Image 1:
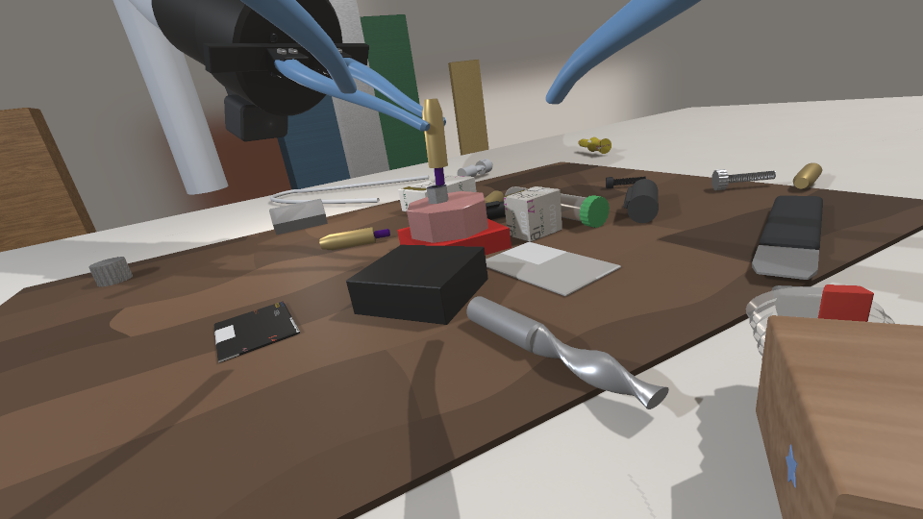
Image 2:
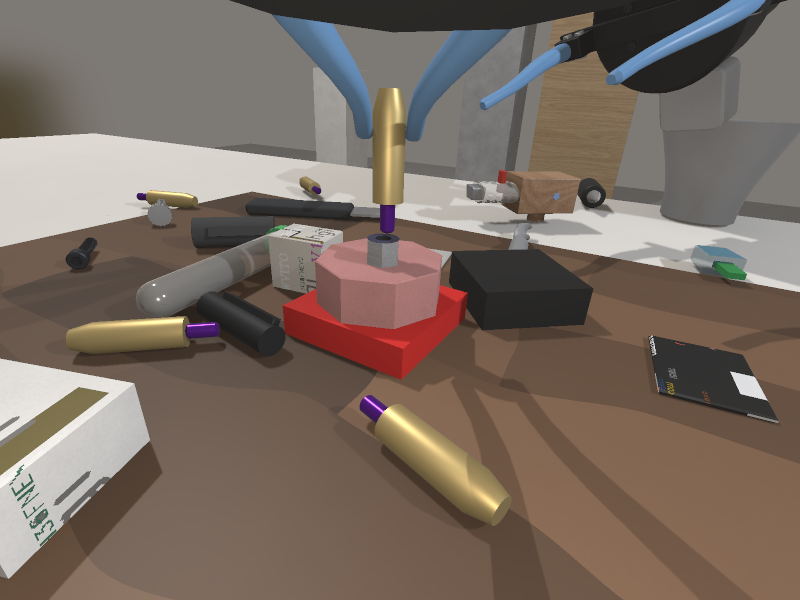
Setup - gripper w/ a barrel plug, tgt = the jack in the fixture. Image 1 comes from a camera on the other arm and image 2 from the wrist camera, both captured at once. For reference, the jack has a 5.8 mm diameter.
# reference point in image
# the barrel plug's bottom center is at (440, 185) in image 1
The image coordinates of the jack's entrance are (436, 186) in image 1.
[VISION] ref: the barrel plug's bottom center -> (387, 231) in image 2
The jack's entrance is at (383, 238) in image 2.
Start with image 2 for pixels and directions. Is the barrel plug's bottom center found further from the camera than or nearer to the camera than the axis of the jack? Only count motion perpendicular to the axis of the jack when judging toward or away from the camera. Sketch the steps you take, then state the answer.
Image 2: bottom at (387, 231), jack at (383, 238)
Image 1: bottom at (440, 185), jack at (436, 186)
Let g be the gap along the axis, d the offset away from image 2's camera, and s the offset to the right in image 2
s ≈ 1.4 mm
In image 2 it looks 2.4 mm out along the axis: 0.95 g + 0.3 d = 2.4
In image 1 it looks 2.4 mm across the axis (right is positive): 0.78 d - 0.63 s = 2.4
Solving: g = 1.2 mm, d = 4.2 mm
Final answer: Further
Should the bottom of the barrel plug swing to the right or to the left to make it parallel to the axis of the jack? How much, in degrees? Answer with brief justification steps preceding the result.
Bottom at (387, 231)
30 mm back along its center line: (388, 146)
If it were straight, that would be at (389, 146)
The difference has a component of 0.9 px to the left
At about 2.93 px/mm, that's 0.9 / 2.93 = 0.3 mm
Its rear end leans asin(0.3 / 30) = 1° that way, so its bottom points to the right
Final answer: 1 deg left
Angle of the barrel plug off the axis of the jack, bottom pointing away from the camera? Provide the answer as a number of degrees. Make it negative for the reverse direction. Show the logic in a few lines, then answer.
If it were straight, the barrel plug would be seen about 73° from end-on
It's seen about 76° from end-on
Its rear end leans 76 - 73 = 3° further from the camera, so its bottom points nearer to the camera
Final answer: -3
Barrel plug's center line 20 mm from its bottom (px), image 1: (436, 150)
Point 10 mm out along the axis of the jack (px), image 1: (433, 169)
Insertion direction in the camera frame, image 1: [0.14, 0.93, 0.35]
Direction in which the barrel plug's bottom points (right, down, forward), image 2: [-0.03, 0.92, 0.40]
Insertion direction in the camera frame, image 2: [-0.04, 0.90, 0.44]
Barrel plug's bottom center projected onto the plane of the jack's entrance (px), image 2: (387, 234)
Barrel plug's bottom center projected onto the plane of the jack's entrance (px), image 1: (440, 187)
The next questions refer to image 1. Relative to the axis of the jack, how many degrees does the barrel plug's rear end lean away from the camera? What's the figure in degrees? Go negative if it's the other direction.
-1
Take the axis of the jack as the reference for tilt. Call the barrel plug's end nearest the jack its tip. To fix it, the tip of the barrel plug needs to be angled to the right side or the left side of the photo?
It needs to be angled to the right side.
